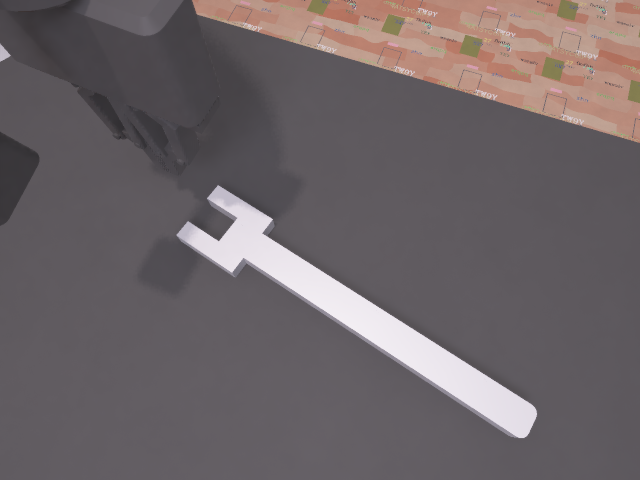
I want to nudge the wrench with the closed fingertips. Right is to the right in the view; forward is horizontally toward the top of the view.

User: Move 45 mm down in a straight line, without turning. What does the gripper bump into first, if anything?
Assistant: Nothing
